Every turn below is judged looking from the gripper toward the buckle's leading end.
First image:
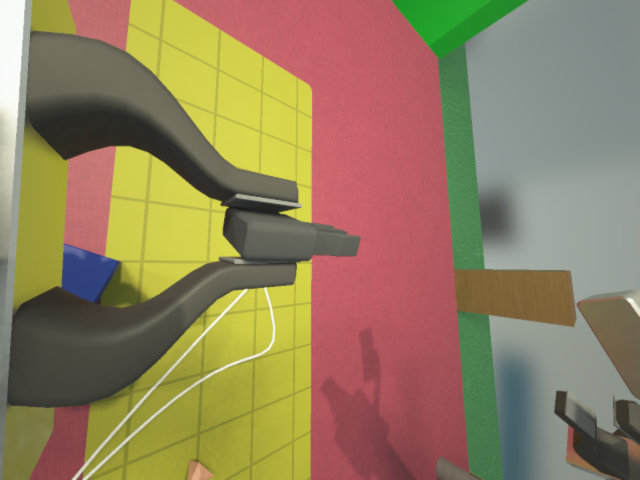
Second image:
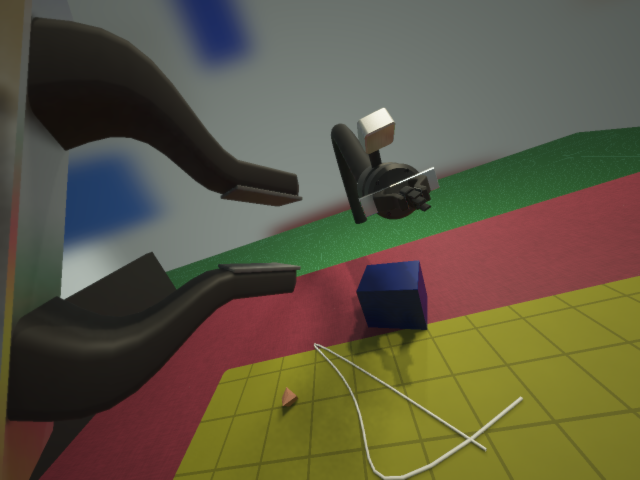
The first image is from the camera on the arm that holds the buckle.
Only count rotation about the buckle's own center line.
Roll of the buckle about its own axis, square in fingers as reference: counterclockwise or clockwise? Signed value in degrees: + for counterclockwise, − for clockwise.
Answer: -18

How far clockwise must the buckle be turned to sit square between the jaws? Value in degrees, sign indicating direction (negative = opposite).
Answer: -18
